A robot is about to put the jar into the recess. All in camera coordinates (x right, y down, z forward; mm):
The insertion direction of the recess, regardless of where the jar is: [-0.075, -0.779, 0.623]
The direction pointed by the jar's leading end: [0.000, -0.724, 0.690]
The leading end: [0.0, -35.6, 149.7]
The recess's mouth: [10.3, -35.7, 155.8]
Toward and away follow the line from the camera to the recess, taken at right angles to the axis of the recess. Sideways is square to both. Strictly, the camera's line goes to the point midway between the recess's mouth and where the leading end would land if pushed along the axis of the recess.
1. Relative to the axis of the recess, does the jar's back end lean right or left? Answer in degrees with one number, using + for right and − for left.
-3

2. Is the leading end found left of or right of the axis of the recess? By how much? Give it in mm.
left, 9.7 mm

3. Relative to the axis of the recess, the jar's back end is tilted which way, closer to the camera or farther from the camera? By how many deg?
closer, 6°

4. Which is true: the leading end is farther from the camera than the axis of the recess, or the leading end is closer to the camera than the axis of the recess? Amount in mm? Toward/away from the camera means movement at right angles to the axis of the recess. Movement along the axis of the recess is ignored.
closer, 6.2 mm
